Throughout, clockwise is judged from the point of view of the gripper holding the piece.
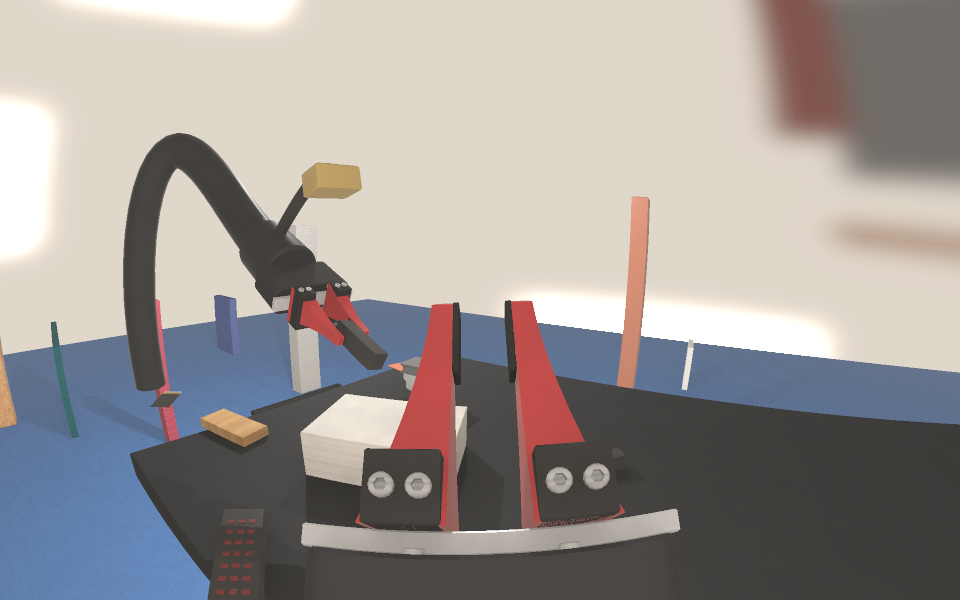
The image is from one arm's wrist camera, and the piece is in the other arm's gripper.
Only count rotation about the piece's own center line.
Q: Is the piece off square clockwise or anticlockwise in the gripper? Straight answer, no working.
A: Anticlockwise
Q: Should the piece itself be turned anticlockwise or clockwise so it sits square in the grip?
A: Clockwise
